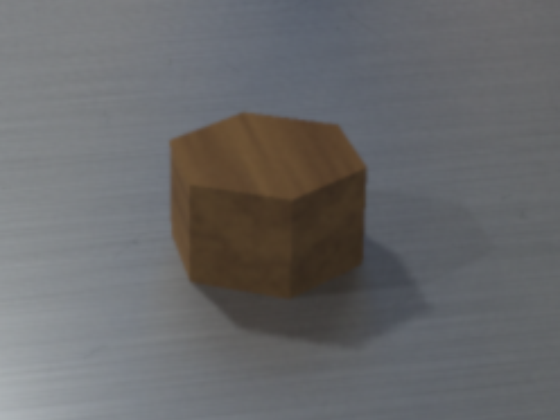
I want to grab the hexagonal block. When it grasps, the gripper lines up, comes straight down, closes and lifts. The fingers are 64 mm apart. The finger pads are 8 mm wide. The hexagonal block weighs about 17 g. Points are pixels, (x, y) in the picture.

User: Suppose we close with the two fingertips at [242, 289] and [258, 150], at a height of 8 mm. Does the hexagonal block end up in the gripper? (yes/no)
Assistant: yes
